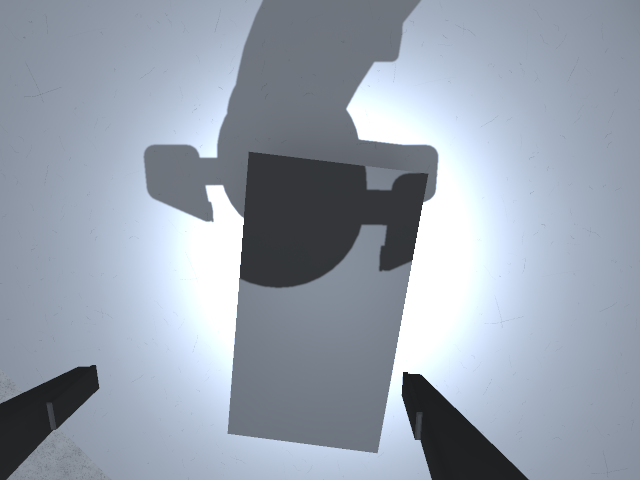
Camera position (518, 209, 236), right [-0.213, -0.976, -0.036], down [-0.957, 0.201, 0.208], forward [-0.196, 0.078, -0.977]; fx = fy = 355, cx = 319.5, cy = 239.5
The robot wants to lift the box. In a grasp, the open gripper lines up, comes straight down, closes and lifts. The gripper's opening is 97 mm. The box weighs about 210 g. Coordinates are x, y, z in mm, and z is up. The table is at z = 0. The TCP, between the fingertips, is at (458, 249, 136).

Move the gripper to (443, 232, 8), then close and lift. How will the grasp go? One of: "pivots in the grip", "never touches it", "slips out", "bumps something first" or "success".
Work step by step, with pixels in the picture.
Open fingertips: (251, 280) and (395, 282)
Their height above the table: 8 mm
Way in: clear.
The fingers overlap it by 54 mm from their tips.
Width at the pads: 87 mm
Once gripped, the pads press on it about 5° from head-on.
Weight: about 210 g
Center of mass: (320, 294), 3 mm horizontally from the middle of where it's gripped
The pads can hold that.
Answer: success

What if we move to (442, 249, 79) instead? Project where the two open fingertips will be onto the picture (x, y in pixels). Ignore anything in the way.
(184, 337) and (385, 341)

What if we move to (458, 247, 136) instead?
(104, 375) and (409, 382)
